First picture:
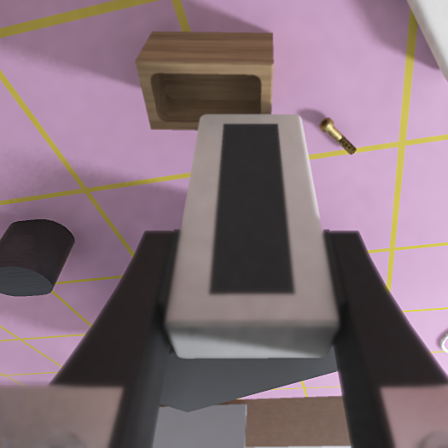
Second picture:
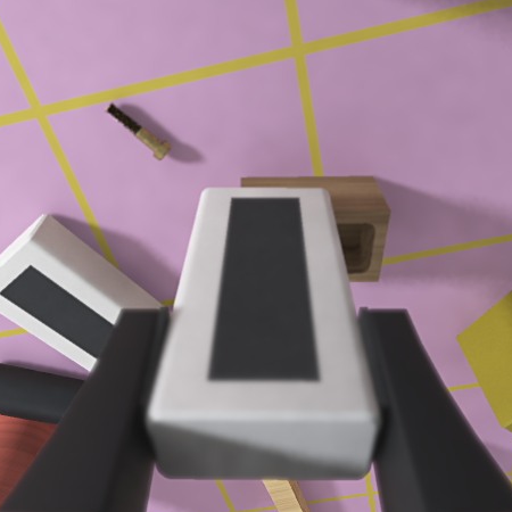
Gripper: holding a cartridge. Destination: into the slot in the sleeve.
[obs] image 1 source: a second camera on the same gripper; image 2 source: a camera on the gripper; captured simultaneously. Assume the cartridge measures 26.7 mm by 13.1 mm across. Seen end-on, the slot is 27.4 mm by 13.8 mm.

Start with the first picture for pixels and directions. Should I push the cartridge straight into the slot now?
Not yet. Swing the cartridge's tail end 2 deg left, pivoting on its tip. Shift the cartridge 12.4 mm left and 8.0 mm toward the camera. Then guide it straight in.

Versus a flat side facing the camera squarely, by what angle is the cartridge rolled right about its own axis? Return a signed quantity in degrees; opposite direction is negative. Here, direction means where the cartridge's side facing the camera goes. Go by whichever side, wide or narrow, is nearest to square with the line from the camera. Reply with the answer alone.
0

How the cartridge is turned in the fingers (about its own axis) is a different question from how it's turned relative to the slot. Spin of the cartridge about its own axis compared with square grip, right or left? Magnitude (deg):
0 deg

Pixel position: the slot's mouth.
[207, 99]

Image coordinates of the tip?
[250, 133]

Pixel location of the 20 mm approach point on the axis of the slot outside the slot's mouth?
[196, 147]

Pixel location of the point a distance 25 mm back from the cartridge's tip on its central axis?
[251, 198]

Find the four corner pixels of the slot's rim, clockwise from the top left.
[148, 72], [261, 74], [260, 123], [158, 121]

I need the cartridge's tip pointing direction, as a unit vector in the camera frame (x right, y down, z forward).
[-0.01, -0.71, 0.70]

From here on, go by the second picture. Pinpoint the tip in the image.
[265, 214]

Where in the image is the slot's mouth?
[313, 250]

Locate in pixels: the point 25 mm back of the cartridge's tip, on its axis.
[264, 283]

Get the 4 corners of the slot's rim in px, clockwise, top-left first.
[253, 224], [376, 223], [368, 273], [253, 275]

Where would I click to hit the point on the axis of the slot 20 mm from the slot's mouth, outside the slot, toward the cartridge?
[324, 305]

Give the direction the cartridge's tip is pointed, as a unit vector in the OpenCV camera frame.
[0.01, -0.58, 0.81]

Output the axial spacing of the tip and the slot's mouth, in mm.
0.6 mm

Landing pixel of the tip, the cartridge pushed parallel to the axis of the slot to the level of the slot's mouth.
[265, 212]

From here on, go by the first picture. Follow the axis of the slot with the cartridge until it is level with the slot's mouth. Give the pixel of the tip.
[250, 132]
